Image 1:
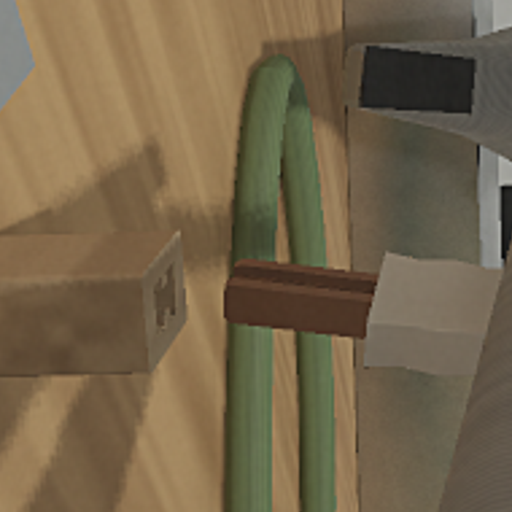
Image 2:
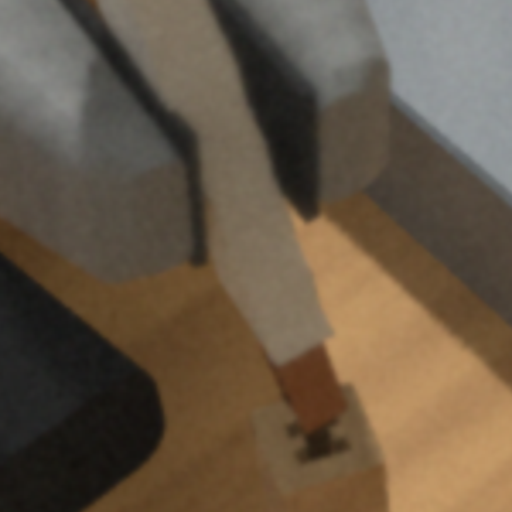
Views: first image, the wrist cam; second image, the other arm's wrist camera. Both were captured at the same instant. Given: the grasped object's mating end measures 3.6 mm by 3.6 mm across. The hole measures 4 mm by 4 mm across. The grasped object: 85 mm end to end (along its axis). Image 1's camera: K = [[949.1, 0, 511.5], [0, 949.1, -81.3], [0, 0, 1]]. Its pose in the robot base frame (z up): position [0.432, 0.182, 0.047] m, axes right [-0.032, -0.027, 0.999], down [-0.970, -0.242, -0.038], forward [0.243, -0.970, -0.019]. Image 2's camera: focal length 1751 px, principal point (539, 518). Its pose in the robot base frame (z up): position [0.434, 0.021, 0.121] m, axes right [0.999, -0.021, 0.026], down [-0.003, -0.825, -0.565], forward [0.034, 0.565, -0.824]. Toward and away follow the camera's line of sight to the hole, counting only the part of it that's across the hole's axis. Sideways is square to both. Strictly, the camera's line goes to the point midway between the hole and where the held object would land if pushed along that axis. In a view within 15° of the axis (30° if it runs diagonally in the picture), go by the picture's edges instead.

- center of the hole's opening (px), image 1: (165, 298)
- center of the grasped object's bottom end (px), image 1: (229, 289)
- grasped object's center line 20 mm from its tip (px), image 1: (471, 318)
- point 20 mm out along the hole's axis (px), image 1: (412, 291)
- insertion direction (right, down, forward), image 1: [-1.00, 0.04, 0.02]
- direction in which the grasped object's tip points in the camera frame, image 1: [-0.99, -0.12, 0.00]
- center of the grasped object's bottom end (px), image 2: (317, 408)
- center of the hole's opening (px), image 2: (317, 436)
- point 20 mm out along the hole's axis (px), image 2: (293, 251)
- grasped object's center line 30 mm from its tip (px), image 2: (197, 111)
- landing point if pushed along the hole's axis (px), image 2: (322, 448)
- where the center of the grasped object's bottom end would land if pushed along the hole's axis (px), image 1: (171, 290)
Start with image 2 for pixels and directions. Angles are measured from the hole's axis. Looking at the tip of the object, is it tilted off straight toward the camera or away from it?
Away
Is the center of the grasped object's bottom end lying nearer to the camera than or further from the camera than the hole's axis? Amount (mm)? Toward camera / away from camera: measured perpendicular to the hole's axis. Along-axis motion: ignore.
nearer, 1 mm
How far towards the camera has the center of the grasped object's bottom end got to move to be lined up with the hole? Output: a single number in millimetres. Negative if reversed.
-1
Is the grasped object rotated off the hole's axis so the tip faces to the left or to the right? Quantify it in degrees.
right, 8.9°
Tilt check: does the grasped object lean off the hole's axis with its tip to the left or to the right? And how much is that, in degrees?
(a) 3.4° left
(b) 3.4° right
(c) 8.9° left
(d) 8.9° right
d
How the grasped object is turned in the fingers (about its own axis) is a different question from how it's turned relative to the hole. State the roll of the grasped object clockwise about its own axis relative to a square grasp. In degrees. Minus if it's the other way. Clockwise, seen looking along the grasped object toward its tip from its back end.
4.7
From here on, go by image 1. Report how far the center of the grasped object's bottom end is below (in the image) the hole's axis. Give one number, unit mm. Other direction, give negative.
-1
